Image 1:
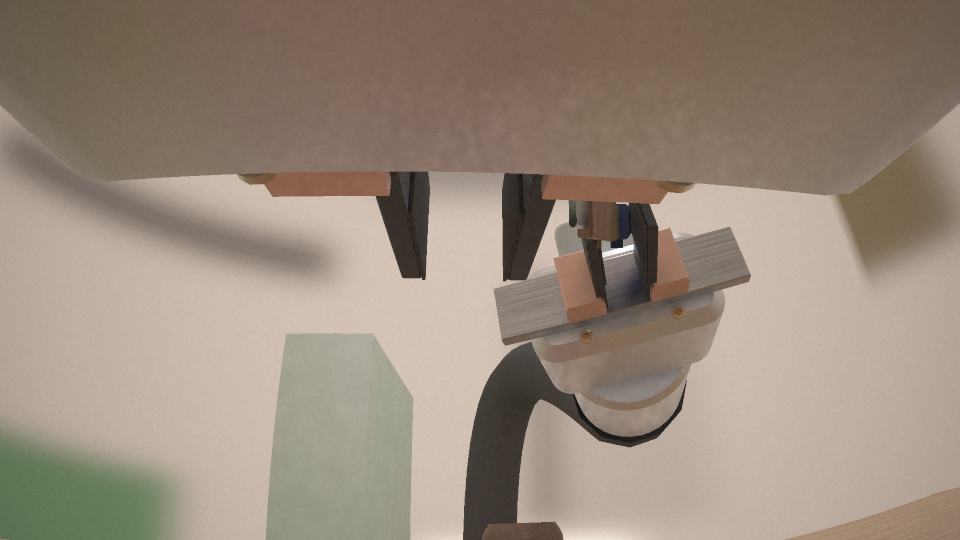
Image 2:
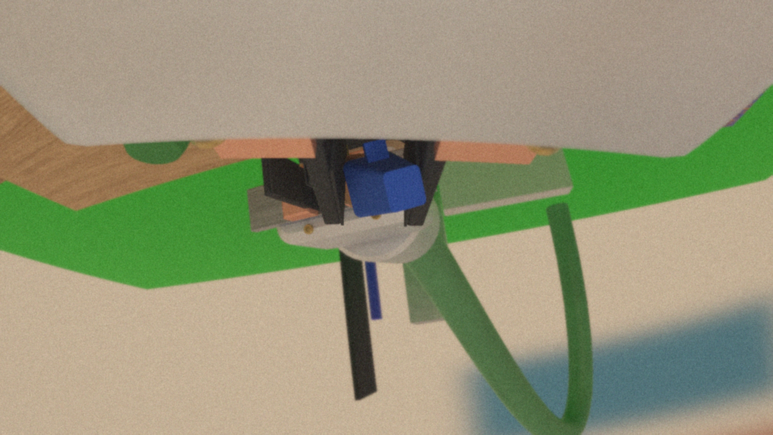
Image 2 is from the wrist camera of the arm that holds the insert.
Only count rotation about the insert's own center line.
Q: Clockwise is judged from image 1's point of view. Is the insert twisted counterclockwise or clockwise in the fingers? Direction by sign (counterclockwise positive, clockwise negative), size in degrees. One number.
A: -15

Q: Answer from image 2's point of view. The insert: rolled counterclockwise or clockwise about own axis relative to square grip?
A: Counterclockwise

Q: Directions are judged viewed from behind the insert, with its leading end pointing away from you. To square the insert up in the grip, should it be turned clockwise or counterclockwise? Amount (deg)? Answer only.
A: Clockwise, 15 degrees
